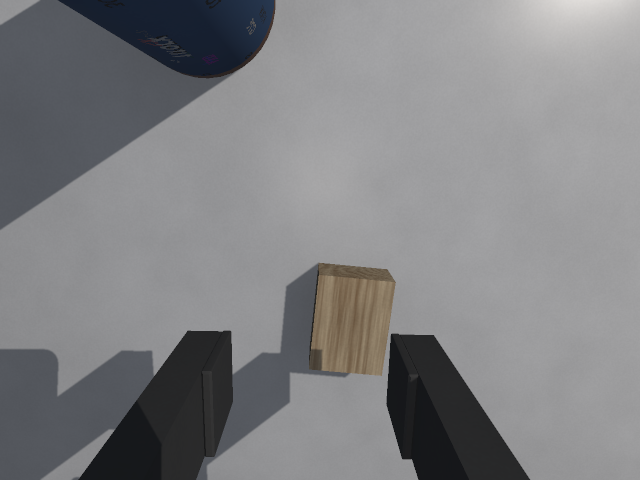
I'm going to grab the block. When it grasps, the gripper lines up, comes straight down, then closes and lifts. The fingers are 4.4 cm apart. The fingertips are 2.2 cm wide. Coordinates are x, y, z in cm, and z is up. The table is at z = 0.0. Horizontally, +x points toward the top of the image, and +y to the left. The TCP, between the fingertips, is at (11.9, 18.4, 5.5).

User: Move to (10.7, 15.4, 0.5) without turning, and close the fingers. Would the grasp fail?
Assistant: Yes.

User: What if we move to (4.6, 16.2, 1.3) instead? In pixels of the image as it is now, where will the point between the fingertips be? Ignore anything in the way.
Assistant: (365, 472)
